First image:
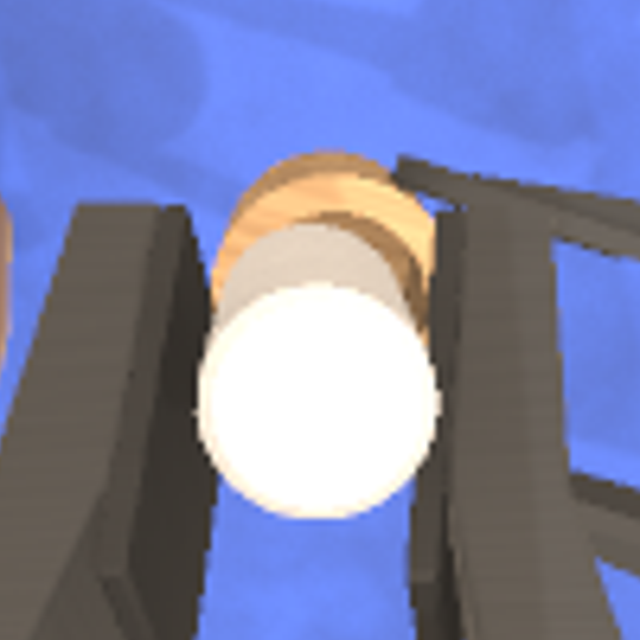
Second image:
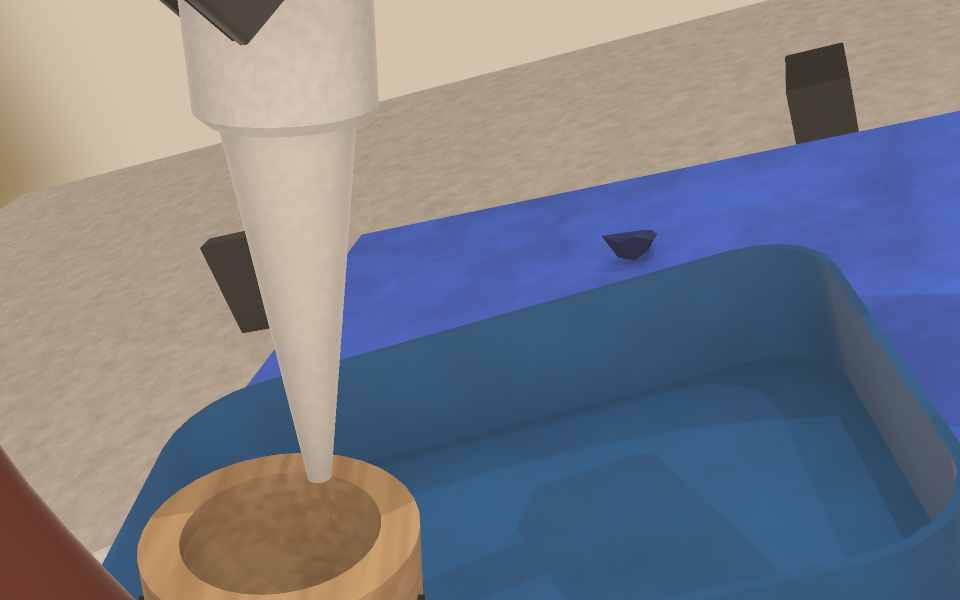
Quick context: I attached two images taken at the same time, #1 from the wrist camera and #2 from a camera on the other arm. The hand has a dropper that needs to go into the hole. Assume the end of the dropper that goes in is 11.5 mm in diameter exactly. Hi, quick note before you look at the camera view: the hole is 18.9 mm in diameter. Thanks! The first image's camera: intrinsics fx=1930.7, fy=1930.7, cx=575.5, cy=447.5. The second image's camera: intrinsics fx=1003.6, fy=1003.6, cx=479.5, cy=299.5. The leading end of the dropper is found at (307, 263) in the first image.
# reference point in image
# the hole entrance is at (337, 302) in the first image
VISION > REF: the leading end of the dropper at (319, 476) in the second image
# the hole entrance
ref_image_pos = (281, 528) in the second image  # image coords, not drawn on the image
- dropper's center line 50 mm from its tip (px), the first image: (313, 340)
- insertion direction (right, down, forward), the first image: [-0.14, -0.21, 0.97]
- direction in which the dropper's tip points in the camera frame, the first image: [-0.14, -0.21, 0.97]
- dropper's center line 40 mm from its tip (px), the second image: (283, 63)
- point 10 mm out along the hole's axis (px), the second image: (271, 437)
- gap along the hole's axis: 3.0 mm
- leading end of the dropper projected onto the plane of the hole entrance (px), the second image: (321, 501)
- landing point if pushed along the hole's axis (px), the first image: (307, 260)

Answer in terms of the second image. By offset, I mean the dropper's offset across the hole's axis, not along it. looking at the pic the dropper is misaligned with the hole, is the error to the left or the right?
to the right

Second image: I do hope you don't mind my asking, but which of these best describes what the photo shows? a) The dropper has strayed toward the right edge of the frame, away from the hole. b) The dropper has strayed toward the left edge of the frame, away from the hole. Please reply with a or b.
a

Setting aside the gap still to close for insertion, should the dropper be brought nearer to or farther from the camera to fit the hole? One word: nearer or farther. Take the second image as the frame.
nearer

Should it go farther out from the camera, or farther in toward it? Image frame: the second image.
Farther in toward the camera, 3.4 mm.
